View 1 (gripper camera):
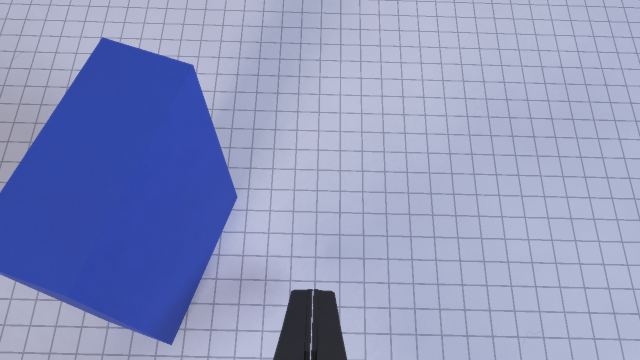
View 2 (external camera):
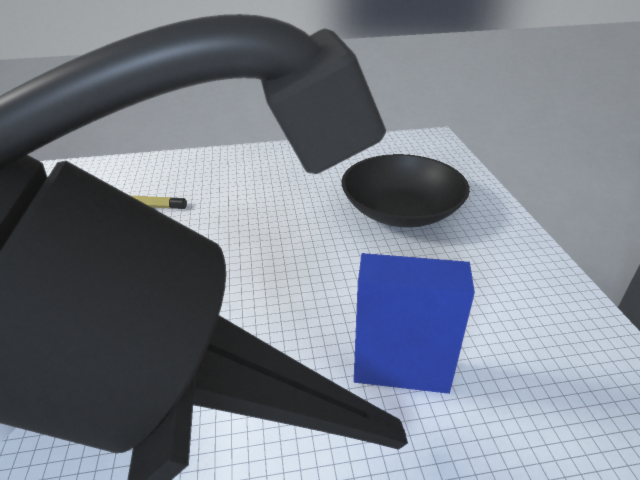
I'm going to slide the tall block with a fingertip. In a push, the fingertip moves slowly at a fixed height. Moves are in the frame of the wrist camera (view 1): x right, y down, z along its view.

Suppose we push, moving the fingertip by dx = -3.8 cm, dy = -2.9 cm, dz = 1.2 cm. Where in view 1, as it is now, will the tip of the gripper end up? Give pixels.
(197, 199)

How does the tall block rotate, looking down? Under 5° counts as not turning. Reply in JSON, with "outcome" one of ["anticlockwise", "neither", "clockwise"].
{"outcome": "anticlockwise"}

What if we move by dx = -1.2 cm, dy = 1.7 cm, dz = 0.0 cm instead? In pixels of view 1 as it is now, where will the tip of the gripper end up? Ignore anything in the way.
(271, 353)
